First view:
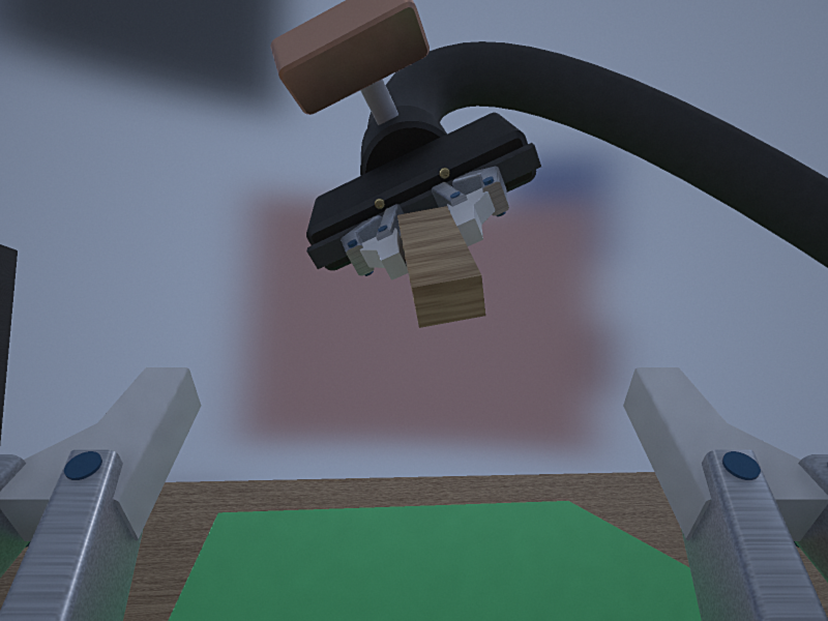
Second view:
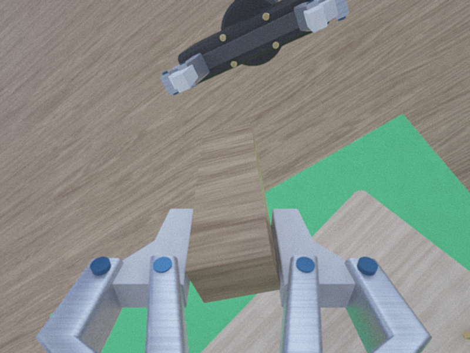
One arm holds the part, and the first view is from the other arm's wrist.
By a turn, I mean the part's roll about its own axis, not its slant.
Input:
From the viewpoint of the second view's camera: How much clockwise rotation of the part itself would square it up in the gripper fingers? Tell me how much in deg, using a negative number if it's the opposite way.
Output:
15
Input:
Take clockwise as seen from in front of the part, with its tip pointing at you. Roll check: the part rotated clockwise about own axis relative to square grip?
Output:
yes
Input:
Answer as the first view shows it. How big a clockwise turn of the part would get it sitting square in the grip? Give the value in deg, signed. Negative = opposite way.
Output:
-15
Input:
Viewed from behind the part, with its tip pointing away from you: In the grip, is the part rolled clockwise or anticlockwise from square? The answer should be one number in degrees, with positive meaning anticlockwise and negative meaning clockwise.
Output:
15
